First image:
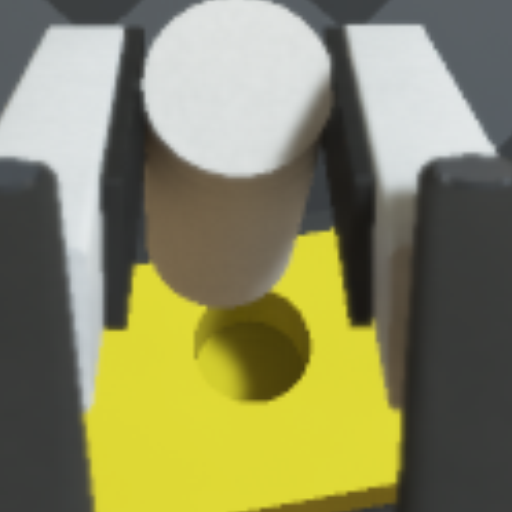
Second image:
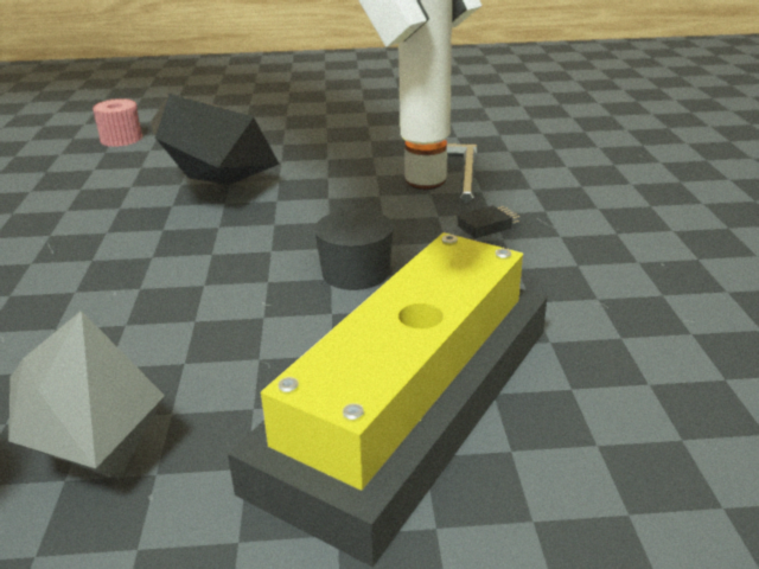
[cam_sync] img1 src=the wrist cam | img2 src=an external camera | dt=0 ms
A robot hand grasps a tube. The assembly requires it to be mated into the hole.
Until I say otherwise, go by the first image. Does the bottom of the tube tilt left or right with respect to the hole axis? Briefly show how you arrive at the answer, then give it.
Bottom at [220, 238]
30 mm back along its center line: [232, 135]
If it were straight, that would be at [221, 136]
The difference has a component of 11.4 px right
At about 12.65 px/mm, that's 11.4 / 12.65 = 0.9 mm
Its tail end leans asin(0.9 / 30) = 2° that way, so its bottom points left
So: left
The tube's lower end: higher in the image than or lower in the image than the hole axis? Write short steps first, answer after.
Bottom at [220, 238], hole at [252, 344]
Gap along the axis ≈ 58.7 mm
Pushed straight in, it lands at [218, 365]
Its miss has a component of 20.4 px down in the image
Scale that way ≈ 7.87 px/mm
Offset = 20.4 / 7.87 = 2.6 mm
So: lower
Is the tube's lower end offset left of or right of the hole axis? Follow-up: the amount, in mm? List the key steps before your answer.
Bottom at [220, 238], hole at [252, 344]
Gap along the axis ≈ 58.7 mm
Pushed straight in, it lands at [218, 365]
Its miss has a component of 33.5 px left
Scale that way ≈ 7.99 px/mm
Offset = 33.5 / 7.99 = 4.2 mm
So: 4.2 mm left
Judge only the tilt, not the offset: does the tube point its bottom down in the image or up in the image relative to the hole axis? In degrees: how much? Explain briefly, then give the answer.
Bottom at [220, 238]
30 mm back along its center line: [232, 135]
If it were straight, that would be at [221, 136]
The difference has a component of 0.3 px up in the image
At about 11.97 px/mm, that's 0.3 / 11.97 = 0.0 mm
Its tail end leans asin(0.0 / 30) = 0° that way
So: 0°
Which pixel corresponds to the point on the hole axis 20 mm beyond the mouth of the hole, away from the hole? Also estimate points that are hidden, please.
[255, 307]
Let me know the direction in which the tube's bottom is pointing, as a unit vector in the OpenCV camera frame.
[-0.02, 0.32, 0.95]
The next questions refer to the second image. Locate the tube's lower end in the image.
[425, 135]
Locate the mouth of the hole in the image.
[420, 315]
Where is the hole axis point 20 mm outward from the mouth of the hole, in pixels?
[421, 262]
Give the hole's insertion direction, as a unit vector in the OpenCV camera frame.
[0.02, 0.85, 0.53]
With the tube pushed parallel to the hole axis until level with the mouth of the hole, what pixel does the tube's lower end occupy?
[422, 307]
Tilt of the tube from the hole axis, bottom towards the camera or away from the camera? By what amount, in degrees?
1° away
